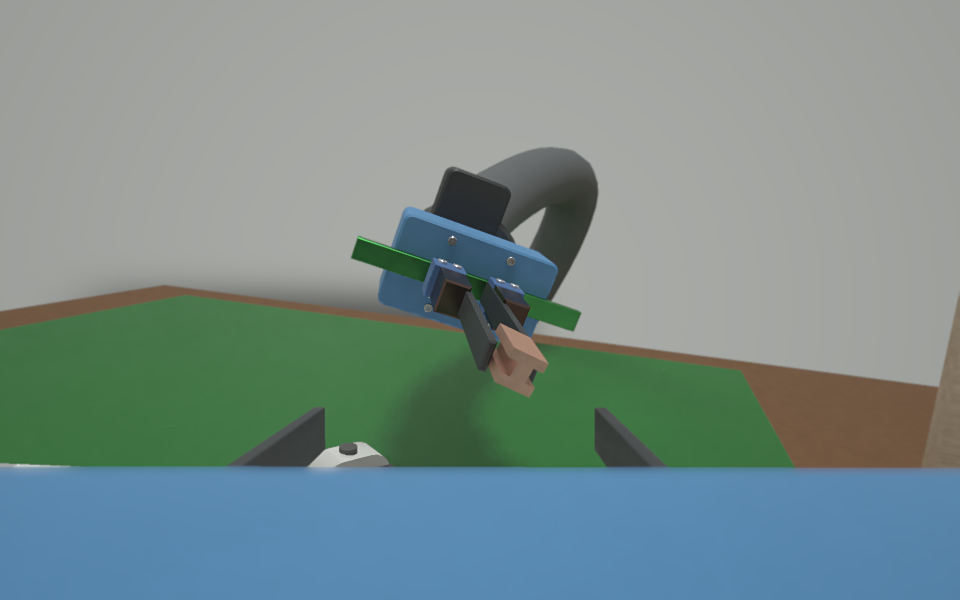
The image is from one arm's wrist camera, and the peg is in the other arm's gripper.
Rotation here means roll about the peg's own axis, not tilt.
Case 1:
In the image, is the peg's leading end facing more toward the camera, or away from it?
Toward

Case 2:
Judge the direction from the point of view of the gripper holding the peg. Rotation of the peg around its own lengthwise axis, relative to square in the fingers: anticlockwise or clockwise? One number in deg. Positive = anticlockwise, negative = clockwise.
7.6
